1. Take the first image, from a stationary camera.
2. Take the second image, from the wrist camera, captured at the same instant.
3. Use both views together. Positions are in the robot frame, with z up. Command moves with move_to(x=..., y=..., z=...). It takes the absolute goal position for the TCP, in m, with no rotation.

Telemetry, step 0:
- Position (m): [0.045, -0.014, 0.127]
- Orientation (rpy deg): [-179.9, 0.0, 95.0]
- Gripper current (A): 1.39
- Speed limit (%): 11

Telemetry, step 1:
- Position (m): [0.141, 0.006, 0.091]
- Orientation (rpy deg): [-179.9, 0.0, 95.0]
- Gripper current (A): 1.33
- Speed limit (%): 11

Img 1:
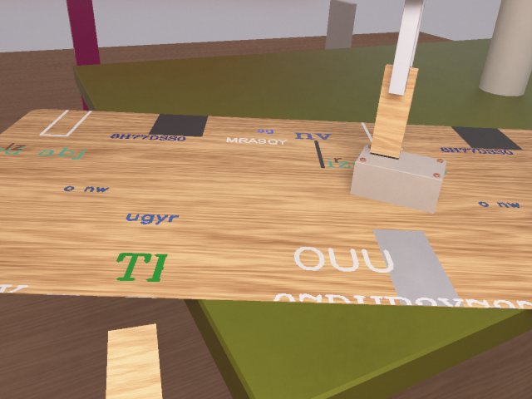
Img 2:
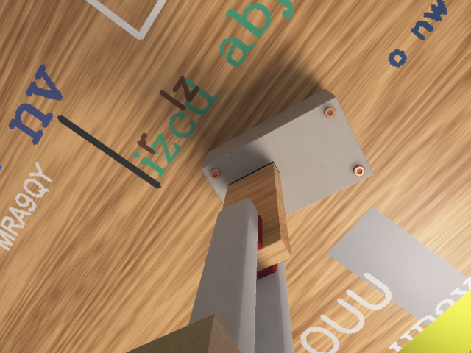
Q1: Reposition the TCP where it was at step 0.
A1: move_to(x=0.045, y=-0.014, z=0.127)
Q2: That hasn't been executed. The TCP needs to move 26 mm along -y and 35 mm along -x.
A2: move_to(x=0.106, y=-0.020, z=0.091)
